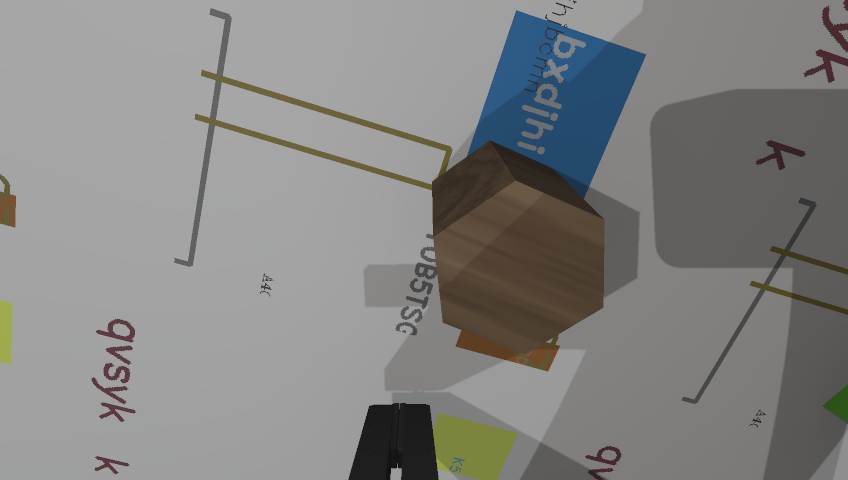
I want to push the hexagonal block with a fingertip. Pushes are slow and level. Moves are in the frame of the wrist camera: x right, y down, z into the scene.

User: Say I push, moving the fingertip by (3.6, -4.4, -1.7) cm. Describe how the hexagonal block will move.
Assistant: It slides, and turns counterclockwise by about 25° (seen from above).

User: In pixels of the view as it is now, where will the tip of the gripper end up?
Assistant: (537, 263)

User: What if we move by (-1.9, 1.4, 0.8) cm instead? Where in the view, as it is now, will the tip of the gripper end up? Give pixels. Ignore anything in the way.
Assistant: (340, 450)

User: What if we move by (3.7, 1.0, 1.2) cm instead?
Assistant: (518, 431)

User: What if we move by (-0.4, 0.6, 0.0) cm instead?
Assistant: (387, 432)

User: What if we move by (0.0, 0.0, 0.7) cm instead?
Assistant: (401, 404)
